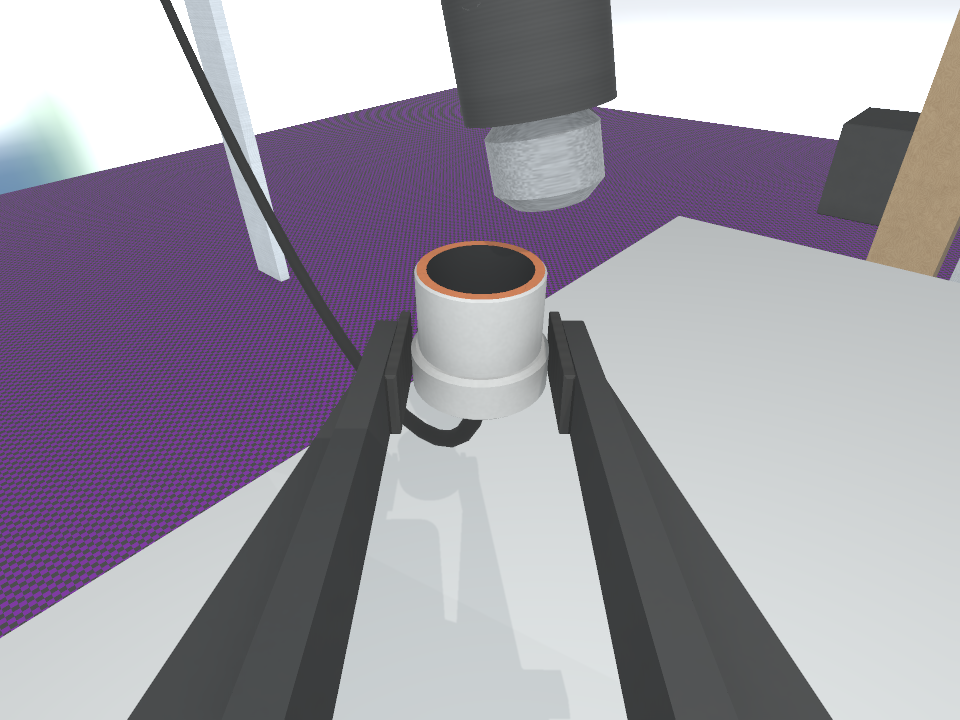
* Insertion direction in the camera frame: [-0.01, 0.81, 0.58]
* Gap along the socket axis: 10.6 mm
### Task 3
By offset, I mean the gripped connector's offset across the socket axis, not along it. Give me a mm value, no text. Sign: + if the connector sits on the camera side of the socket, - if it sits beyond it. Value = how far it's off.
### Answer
-4.7
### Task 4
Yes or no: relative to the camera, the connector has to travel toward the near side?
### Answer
Yes
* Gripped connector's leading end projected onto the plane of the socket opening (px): [546, 258]
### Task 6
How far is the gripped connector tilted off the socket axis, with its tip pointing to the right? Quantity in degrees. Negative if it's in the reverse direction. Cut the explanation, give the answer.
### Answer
12
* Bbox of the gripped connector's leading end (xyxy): [512, 188, 589, 211]
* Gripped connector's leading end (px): [550, 199]
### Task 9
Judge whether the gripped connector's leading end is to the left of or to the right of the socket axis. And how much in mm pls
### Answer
Right, 11.2 mm
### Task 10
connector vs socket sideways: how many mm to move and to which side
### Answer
11.2 mm, left
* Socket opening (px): [480, 267]
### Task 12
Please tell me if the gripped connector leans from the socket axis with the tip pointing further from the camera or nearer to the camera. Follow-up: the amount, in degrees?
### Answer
Nearer, 6 degrees
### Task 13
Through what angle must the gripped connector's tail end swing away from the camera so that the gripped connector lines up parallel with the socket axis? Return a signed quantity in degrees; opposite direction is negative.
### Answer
-6
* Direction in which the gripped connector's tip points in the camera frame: [0.19, 0.86, 0.47]
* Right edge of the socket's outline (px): [535, 269]
